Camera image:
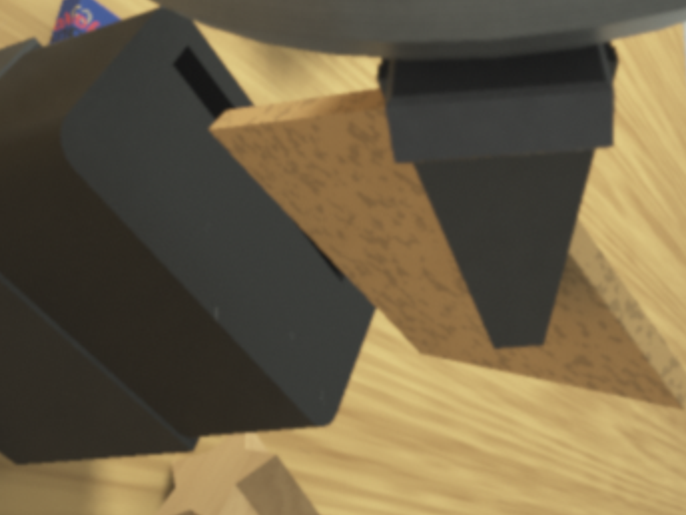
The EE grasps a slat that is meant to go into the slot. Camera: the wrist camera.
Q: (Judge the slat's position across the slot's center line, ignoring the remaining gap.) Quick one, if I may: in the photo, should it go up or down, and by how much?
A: Up, 16.4 mm
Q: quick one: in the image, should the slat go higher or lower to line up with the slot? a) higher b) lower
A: a
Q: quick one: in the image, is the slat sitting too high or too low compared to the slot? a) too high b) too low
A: b
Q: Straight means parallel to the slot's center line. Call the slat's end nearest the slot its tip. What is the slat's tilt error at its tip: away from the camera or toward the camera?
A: The tip is off by 24.0° away from the camera.
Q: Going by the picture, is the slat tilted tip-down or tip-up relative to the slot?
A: tip-up
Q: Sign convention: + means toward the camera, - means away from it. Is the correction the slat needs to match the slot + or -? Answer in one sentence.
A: The correction is -.
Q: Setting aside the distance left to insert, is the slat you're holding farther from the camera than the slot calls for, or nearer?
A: Nearer
